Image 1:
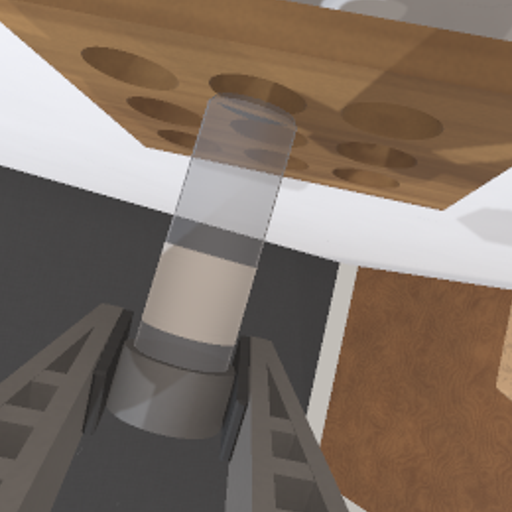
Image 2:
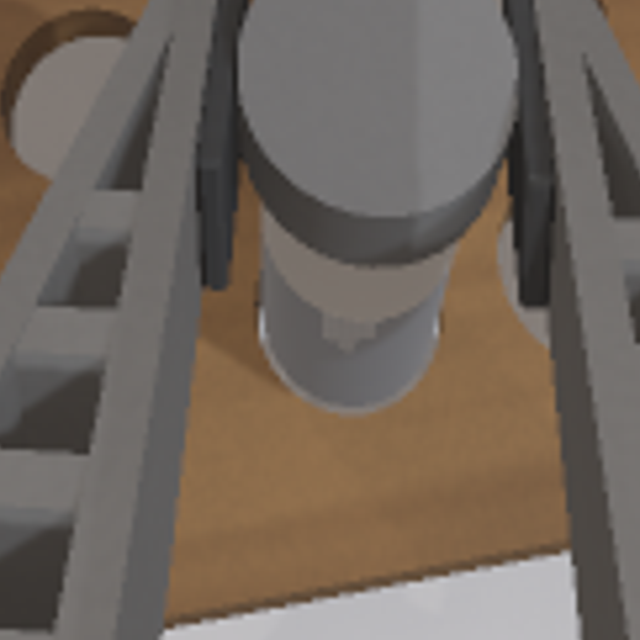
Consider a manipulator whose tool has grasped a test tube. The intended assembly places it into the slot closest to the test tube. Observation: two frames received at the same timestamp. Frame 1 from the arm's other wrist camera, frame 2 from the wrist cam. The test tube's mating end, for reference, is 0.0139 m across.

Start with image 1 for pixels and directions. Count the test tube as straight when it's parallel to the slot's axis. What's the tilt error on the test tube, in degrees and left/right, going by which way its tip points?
2.7° right
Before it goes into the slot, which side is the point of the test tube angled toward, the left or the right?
It's angled toward the right.
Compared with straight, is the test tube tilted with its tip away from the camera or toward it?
It's tilted with its tip toward the camera.
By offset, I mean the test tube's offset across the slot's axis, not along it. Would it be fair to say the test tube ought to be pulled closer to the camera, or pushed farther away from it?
pushed
